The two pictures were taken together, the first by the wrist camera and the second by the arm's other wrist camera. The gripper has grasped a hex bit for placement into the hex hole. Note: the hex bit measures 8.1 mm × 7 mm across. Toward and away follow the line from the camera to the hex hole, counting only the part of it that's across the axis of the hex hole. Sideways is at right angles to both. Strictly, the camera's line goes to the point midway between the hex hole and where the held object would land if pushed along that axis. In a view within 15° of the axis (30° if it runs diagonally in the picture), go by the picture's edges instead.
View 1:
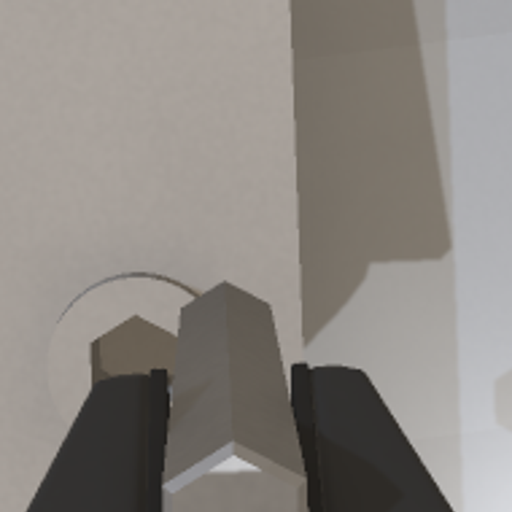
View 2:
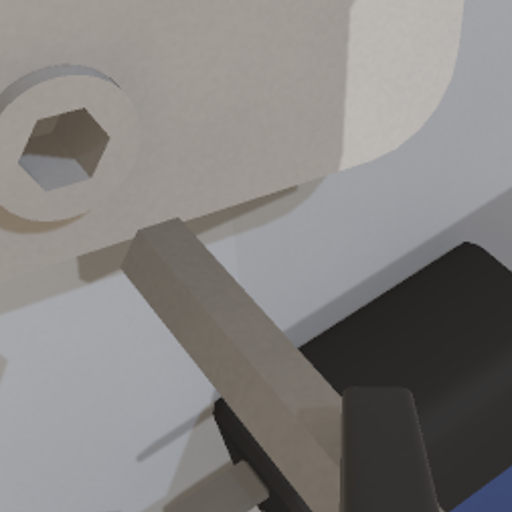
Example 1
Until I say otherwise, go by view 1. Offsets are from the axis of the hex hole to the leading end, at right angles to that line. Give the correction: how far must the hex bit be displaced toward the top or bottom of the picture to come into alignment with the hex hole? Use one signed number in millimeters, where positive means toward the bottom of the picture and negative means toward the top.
+4.9 mm

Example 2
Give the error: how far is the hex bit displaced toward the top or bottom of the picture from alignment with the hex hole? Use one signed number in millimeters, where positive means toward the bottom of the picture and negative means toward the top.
-4.9 mm

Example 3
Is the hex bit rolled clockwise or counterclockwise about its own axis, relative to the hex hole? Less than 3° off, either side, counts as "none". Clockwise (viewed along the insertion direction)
none

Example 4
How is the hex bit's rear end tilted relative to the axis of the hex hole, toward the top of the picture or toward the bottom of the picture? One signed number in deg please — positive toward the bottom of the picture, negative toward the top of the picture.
0
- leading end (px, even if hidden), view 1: (226, 330)
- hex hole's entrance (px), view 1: (137, 367)
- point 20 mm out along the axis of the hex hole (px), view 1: (123, 432)
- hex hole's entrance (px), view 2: (65, 150)
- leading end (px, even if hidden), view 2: (157, 251)
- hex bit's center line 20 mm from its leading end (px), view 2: (266, 380)
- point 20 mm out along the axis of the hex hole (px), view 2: (161, 265)
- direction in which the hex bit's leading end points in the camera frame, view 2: [-0.57, -0.49, 0.65]
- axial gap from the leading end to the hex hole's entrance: 8.9 mm
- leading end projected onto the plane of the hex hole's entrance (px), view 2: (117, 203)
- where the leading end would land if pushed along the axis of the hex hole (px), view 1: (225, 308)
